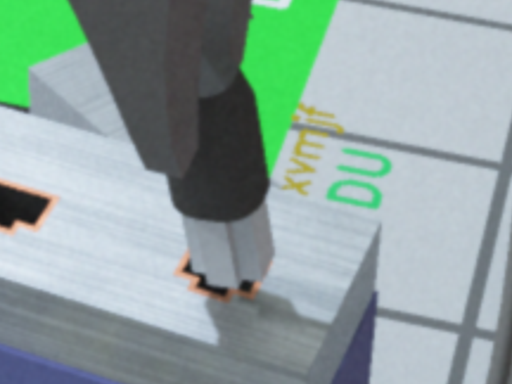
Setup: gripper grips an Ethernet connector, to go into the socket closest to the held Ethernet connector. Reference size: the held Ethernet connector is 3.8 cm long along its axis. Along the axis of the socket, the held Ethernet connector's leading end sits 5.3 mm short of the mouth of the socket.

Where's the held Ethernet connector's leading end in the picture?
(234, 263)
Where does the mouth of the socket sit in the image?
(223, 268)
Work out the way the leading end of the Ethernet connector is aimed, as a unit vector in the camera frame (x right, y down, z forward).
[0.14, 0.73, 0.67]
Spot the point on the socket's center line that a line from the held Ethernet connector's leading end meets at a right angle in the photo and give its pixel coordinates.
(223, 245)
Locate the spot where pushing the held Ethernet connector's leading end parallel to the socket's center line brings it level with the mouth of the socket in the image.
(234, 285)
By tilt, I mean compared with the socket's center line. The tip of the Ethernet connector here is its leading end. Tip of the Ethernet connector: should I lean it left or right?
Left.
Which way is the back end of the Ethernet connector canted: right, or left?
It's canted left.
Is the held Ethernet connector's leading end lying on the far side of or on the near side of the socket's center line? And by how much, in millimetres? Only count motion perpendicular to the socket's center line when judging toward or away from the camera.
near side, 3.8 mm
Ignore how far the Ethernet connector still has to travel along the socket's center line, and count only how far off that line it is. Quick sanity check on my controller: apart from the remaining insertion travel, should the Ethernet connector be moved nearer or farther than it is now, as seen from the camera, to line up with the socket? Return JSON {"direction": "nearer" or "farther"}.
{"direction": "farther"}
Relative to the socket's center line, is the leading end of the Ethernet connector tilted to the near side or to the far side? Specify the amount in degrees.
near side, 4°
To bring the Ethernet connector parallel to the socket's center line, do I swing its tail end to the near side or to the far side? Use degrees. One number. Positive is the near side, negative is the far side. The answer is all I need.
+4
